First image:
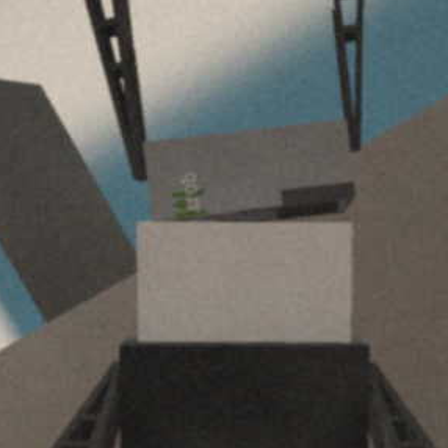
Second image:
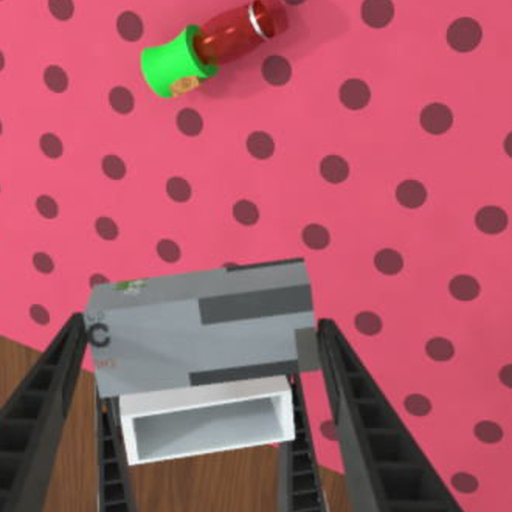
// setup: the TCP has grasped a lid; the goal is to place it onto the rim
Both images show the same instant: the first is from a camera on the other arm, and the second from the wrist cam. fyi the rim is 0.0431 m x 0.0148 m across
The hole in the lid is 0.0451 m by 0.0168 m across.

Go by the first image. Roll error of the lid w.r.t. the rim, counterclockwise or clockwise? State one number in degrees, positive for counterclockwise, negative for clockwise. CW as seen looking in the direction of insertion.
2

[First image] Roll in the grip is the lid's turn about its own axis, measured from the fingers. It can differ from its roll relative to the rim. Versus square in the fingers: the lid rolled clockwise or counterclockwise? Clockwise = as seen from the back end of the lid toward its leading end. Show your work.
Across its leading end, its midline runs from [155, 228] to [350, 205]
Square in the fingers, that would run from [158, 230] to [351, 203]
So it's rolled about 10° counterclockwise
Final answer: counterclockwise

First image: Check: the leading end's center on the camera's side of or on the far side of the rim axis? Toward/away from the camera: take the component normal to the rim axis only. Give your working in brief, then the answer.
The first image: leading end at [253, 217], rim at [244, 224]
The second image: leading end at [204, 311], rim at [209, 428]
Let g be the gap along the axis, d the offset away from the first image's camera, and s the offset to the right in the first image
s ≈ 1.9 mm
In the first image it looks 1.8 mm out along the axis: 1.0 g - 0.06 d = 1.8
In the second image it looks -26.6 mm out along the axis: 0.55 g - 0.83 d + 0.07 s = -26.6
Solving: g = 3.9 mm, d = 34.8 mm
Final answer: far side

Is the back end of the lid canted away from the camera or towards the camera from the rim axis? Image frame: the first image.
away

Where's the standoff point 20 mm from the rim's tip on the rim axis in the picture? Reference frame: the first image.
[244, 127]

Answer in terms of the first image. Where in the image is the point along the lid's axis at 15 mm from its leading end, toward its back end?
[245, 156]

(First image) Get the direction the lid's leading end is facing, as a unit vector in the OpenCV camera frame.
[0.12, 0.99, -0.03]

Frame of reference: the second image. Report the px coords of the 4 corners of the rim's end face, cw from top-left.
[120, 416], [290, 390], [294, 439], [129, 465]

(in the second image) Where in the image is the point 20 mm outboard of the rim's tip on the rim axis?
[219, 474]

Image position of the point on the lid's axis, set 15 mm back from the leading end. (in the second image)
[202, 335]

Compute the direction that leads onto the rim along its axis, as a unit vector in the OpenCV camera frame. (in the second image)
[-0.11, -0.42, 0.90]

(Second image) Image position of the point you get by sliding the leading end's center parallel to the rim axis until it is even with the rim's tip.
[202, 304]

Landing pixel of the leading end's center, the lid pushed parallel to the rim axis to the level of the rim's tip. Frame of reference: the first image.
[253, 233]

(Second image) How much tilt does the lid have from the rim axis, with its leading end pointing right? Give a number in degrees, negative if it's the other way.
6

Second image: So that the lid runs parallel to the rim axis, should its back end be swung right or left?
right
